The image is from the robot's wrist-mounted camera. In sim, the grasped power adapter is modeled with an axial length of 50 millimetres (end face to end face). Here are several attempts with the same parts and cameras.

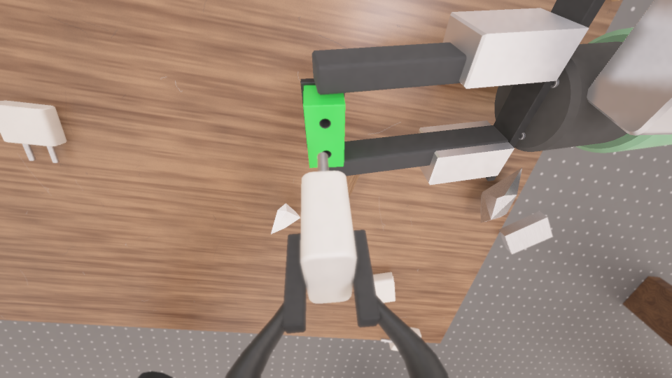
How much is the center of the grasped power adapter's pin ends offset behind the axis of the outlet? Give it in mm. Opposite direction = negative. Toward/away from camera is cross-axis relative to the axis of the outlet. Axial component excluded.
-1

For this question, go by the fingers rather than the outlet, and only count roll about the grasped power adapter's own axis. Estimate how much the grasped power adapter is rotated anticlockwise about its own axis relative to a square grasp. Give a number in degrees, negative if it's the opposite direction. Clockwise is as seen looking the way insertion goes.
0

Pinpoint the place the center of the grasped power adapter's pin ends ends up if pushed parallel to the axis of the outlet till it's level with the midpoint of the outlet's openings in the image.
[321, 138]

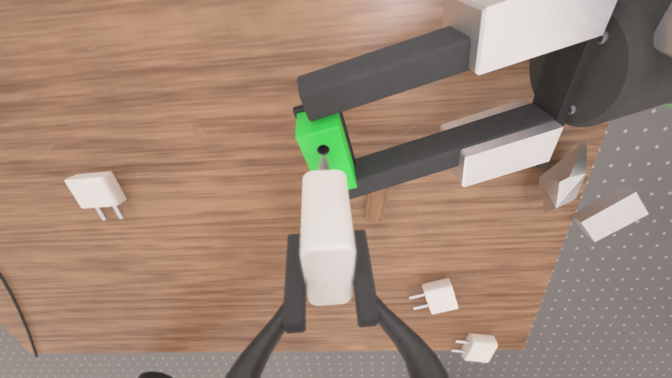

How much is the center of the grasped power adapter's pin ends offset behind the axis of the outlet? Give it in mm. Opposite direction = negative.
-1

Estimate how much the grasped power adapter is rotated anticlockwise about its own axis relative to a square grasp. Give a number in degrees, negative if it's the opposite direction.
0

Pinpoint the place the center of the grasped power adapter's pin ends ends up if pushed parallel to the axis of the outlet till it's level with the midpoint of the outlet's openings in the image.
[323, 164]

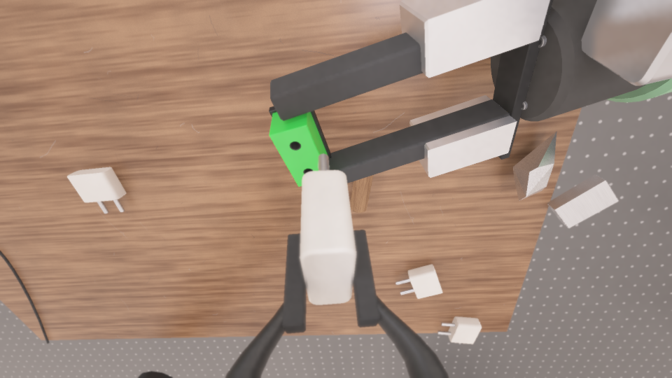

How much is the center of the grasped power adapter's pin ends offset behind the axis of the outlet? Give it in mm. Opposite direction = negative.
-10

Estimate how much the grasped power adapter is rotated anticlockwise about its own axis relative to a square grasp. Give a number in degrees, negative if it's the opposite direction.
0

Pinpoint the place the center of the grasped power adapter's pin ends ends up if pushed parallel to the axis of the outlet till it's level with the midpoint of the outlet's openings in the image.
[322, 143]

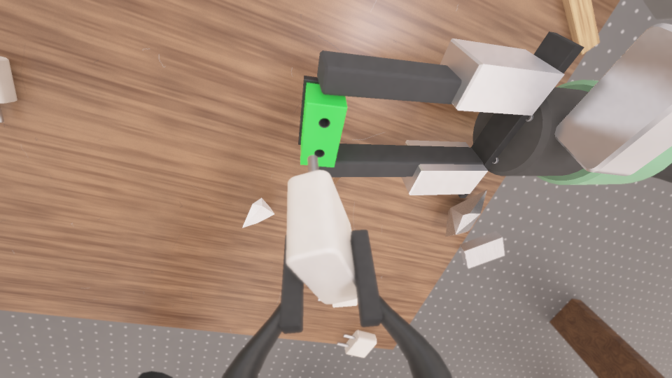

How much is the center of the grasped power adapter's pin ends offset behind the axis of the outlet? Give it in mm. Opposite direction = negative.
0

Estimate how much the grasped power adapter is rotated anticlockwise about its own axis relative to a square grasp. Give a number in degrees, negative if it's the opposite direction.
15

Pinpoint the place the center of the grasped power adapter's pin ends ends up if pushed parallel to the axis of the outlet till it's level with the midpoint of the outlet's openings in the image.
[318, 138]

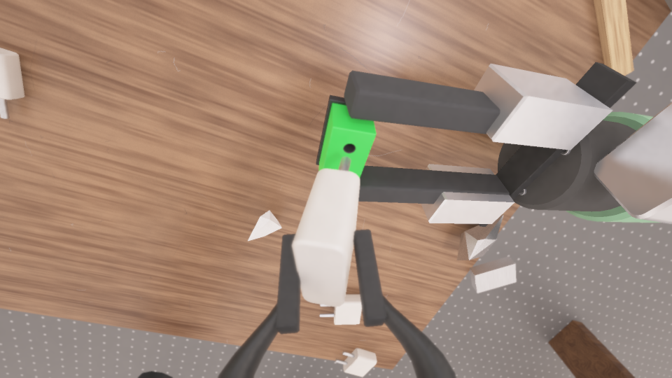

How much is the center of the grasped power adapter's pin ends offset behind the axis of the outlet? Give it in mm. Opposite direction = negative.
0

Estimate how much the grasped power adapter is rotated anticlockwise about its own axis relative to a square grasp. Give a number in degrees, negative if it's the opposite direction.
0

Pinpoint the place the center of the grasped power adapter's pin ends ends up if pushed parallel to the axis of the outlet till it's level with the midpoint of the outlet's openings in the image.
[344, 164]
